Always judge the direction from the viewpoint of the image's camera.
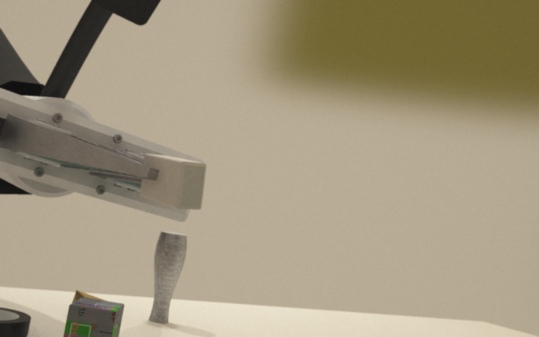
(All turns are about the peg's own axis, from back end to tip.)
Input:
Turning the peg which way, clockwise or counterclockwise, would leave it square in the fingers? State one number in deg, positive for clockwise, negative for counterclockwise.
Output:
13
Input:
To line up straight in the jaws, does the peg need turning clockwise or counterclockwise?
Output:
Clockwise
